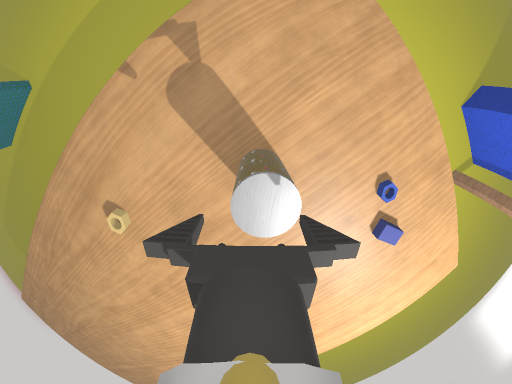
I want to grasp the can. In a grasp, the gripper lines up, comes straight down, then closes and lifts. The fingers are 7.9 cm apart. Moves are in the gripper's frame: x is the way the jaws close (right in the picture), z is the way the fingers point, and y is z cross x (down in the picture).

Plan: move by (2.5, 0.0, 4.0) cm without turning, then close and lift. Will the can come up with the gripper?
No

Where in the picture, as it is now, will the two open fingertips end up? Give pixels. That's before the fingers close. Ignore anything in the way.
(237, 199) and (315, 199)
